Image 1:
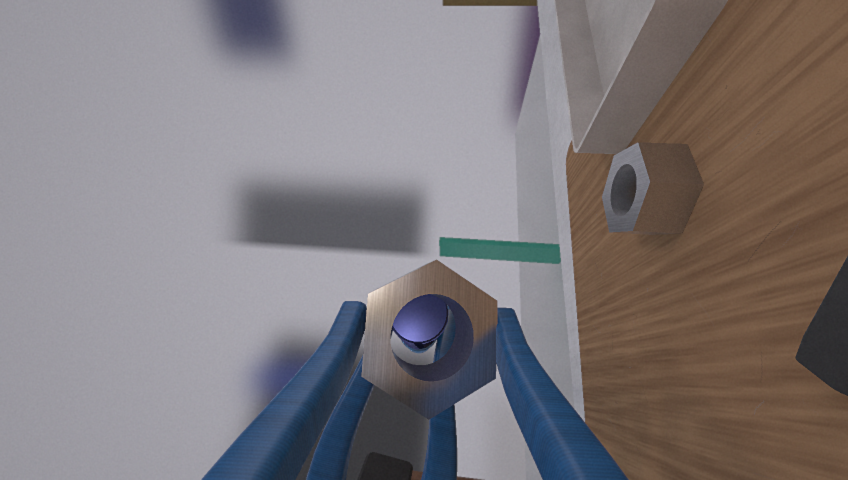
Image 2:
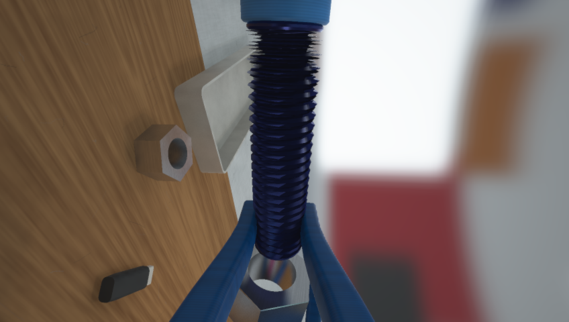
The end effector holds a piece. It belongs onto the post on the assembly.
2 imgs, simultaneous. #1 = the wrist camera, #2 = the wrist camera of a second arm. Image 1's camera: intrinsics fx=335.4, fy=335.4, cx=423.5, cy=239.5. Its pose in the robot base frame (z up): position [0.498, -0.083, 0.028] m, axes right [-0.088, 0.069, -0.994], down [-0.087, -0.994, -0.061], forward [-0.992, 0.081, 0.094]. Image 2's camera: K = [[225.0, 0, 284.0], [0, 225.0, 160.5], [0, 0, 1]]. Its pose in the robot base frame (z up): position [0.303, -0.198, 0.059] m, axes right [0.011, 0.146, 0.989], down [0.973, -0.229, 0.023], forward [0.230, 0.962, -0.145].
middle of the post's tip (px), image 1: (418, 312)
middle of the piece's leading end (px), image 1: (421, 328)
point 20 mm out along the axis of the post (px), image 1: (418, 304)
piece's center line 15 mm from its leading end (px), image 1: (429, 334)
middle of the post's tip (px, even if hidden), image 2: (278, 241)
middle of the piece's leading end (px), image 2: (272, 269)
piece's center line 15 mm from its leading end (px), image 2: (266, 291)
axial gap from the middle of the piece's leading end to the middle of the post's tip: 12.3 mm
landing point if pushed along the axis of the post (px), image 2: (272, 252)
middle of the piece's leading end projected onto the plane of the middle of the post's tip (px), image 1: (421, 331)
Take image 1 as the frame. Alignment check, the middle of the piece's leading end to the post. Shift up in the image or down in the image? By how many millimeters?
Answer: 7.0 mm up
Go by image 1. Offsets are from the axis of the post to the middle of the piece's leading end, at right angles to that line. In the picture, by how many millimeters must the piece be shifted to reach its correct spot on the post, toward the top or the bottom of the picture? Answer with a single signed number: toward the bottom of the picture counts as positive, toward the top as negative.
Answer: -7.0 mm
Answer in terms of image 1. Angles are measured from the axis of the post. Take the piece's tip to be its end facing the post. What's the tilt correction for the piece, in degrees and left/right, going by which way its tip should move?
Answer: 8.8° right
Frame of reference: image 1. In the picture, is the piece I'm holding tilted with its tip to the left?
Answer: Yes
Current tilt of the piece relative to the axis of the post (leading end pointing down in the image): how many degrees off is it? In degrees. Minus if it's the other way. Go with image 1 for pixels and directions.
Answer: -10.9
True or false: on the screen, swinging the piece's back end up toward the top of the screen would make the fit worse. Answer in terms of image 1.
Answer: False
